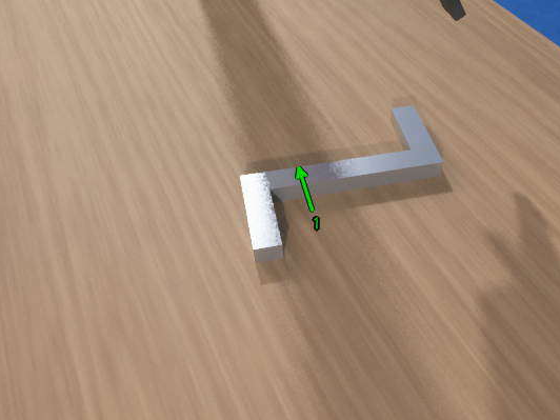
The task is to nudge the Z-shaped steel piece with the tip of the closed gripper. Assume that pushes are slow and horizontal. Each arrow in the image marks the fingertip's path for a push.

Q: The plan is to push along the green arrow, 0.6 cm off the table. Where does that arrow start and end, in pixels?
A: From (312, 209) to (299, 168)

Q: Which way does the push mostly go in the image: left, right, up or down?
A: up

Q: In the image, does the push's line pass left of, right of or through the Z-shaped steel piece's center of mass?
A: Left of it

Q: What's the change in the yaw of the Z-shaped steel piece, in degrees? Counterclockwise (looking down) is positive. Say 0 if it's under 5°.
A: -21
